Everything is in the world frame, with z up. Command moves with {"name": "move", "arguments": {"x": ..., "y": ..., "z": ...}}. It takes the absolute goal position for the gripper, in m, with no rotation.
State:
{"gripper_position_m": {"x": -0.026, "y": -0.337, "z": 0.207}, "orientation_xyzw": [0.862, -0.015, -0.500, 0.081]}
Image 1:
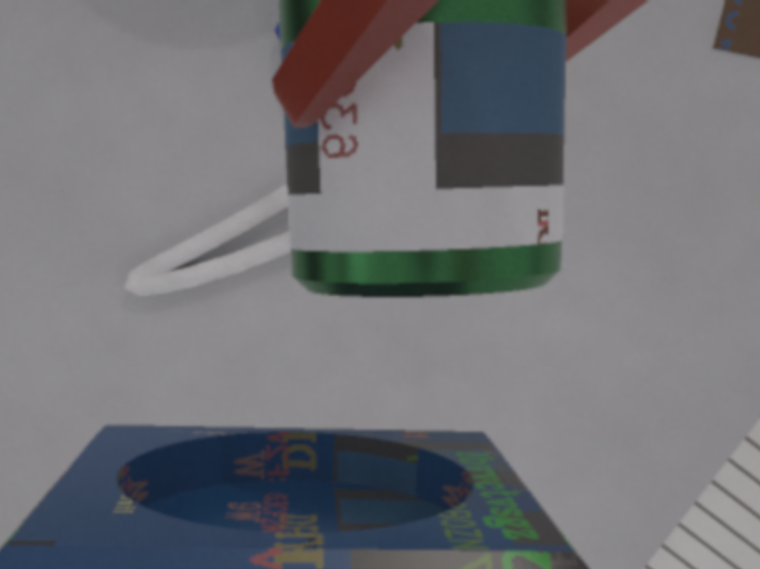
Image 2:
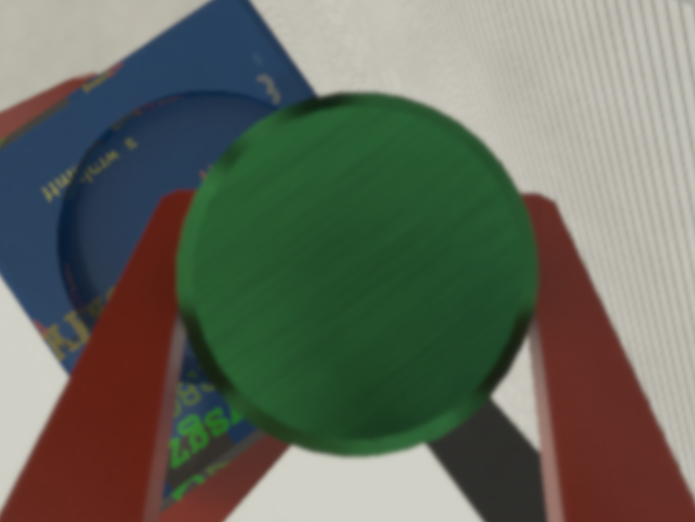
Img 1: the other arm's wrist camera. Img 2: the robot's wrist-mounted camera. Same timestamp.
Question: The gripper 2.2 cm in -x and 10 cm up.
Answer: {"name": "move", "arguments": {"x": -0.048, "y": -0.337, "z": 0.307}}
